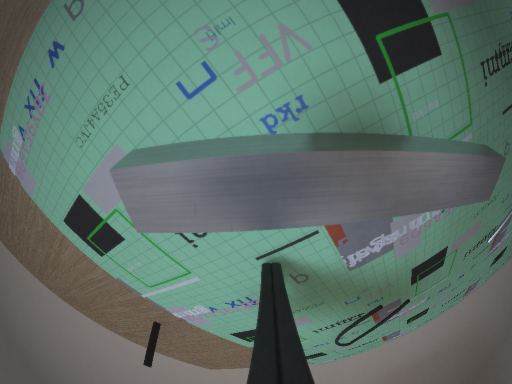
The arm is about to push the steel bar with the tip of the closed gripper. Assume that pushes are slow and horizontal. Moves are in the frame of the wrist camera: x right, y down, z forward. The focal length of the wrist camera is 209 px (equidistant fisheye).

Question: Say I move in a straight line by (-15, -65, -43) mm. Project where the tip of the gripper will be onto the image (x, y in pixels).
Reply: (241, 146)

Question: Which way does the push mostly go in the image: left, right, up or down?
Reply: up

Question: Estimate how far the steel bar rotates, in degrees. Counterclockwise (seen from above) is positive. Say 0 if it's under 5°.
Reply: -18
